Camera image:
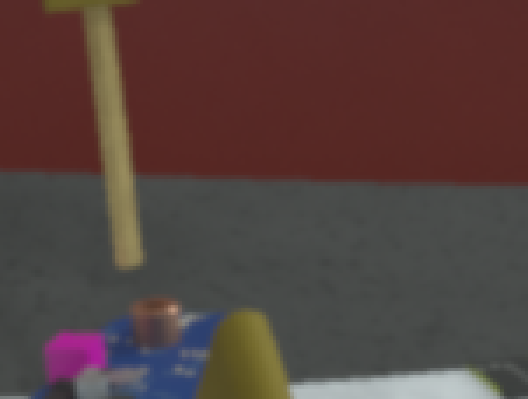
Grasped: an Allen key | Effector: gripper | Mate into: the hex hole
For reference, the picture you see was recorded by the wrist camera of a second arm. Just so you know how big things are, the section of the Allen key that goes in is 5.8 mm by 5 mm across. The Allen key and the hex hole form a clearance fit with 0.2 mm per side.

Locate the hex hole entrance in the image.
(154, 305)
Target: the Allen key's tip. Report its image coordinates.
(129, 264)
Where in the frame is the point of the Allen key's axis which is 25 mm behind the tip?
(115, 146)
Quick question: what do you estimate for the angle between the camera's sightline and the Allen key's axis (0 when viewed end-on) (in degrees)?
71.0
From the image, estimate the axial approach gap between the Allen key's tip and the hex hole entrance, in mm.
10.5
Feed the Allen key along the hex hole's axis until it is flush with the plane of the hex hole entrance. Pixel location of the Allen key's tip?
(134, 312)
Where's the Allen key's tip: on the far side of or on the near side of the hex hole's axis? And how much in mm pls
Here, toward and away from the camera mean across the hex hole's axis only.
Can't tell exactly from this view: probably between 12.0 mm to the near side and 2.0 mm to the near side. A closer look or another angle would help.
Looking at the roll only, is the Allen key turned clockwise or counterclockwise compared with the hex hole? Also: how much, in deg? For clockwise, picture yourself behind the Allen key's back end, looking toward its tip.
Can't tell exactly from this view: somewhere between 0.0 degrees and 59.0 degrees counterclockwise. I'd look again from closer, or from another side.
